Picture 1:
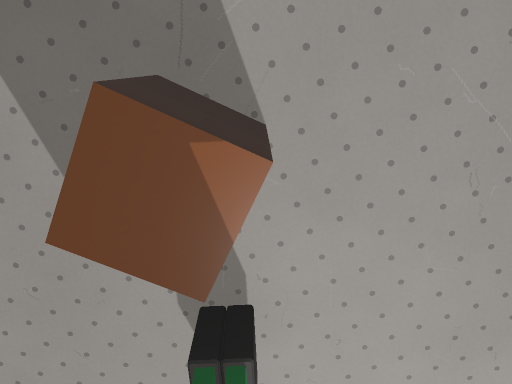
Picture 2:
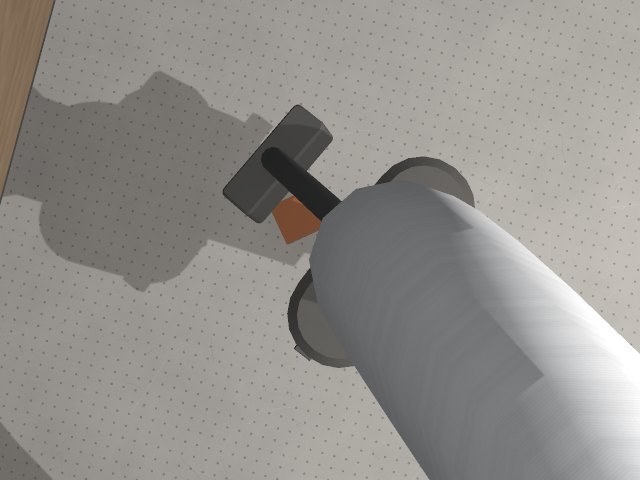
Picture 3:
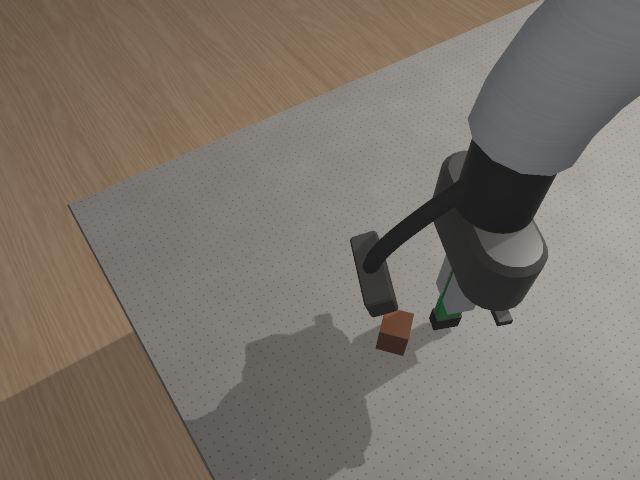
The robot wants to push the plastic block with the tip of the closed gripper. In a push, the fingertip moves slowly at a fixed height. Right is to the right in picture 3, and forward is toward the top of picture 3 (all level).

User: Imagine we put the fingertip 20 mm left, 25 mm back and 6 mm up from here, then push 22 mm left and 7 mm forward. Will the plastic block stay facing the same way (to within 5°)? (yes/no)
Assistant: yes

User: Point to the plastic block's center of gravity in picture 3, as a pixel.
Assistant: (394, 331)
